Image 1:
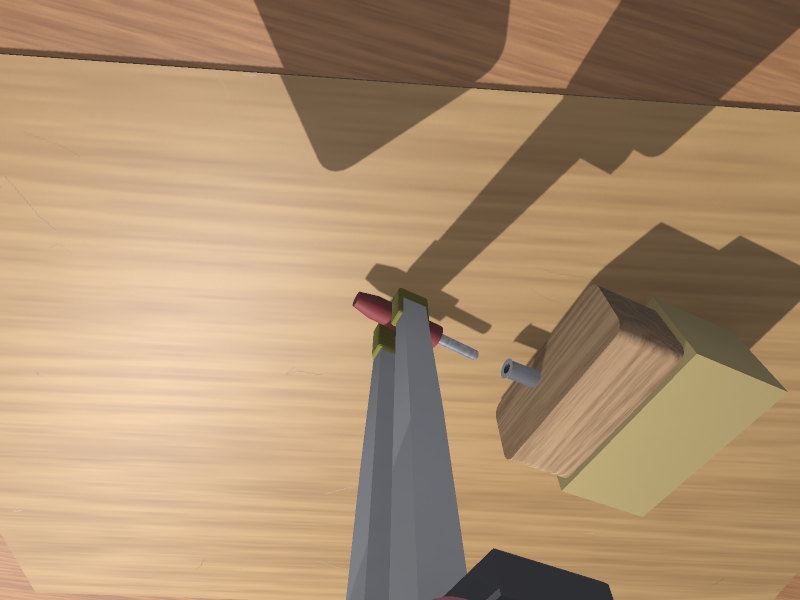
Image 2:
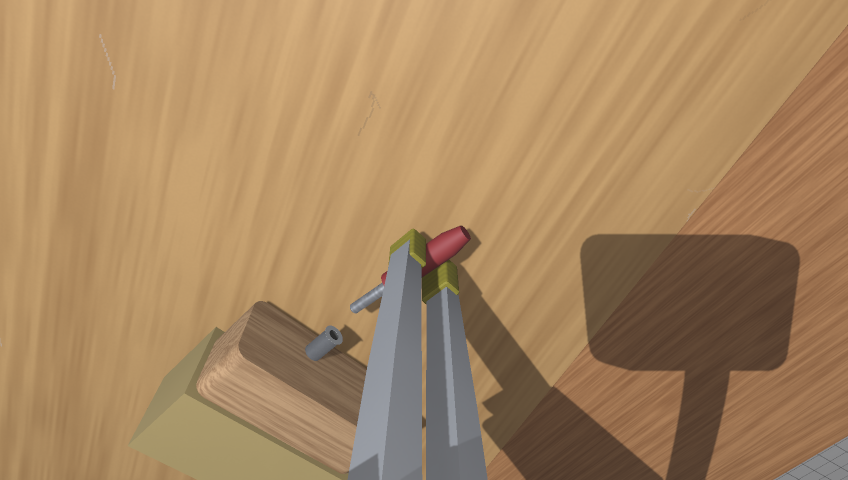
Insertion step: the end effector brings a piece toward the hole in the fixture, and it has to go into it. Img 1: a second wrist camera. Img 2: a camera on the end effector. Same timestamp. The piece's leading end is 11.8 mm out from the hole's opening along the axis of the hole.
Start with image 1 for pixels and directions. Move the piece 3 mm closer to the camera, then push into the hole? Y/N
No. Tilt the piece's rear end 5° down in the image and 3° farther from the camera, pivoting on its tip. Then make that move, and push it straight in.
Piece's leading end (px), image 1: (476, 355)
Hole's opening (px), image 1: (506, 368)
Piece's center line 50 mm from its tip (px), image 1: (360, 300)
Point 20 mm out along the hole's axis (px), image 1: (460, 351)
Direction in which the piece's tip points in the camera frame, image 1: [0.86, 0.42, 0.28]
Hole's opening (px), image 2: (334, 335)
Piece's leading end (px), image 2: (352, 309)
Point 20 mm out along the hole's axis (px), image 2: (370, 304)
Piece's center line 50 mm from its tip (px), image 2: (461, 235)
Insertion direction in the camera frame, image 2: [-0.70, 0.60, 0.39]
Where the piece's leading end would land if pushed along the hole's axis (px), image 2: (331, 327)
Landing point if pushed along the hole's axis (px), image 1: (503, 365)
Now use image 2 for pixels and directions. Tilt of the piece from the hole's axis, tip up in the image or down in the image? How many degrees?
Up, 5°
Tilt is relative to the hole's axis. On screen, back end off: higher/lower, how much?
Lower, 5°
